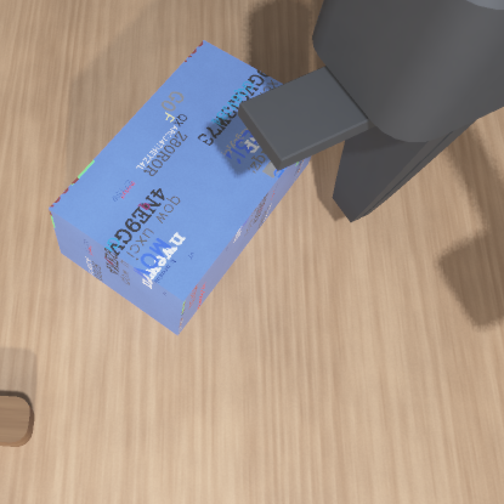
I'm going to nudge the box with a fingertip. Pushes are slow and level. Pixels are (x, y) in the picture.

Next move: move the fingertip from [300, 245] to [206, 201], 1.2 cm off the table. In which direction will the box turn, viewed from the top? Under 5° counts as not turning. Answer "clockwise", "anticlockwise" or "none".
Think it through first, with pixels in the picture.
In the picture, it goes mostly left.
The center of mass is at [191, 184]. Projected to the push's height, it's at [189, 194].
The push's line passes through the center of mass.
Pushing left, through the center of mass, slides it with almost no turn.
Answer: none
